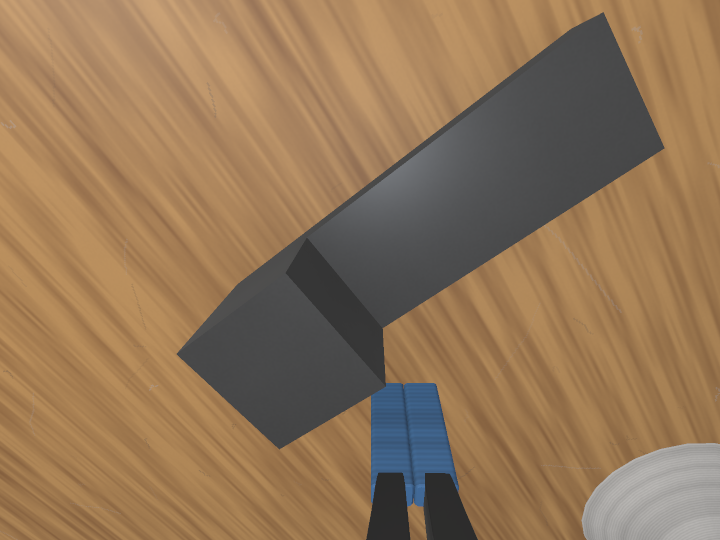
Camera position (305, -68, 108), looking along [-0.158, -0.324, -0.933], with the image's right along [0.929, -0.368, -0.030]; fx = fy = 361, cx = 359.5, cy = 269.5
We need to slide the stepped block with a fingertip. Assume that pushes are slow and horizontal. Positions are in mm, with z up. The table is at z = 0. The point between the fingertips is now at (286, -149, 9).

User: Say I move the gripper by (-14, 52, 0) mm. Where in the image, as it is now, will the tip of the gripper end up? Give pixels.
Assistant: (301, 270)

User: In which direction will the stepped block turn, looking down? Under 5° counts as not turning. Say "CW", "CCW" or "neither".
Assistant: CW

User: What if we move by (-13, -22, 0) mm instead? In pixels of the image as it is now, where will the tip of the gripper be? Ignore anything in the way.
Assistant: (388, 448)

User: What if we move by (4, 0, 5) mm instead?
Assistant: (417, 398)

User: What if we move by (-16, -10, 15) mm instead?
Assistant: (367, 461)

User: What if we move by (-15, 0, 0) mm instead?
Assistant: (362, 403)
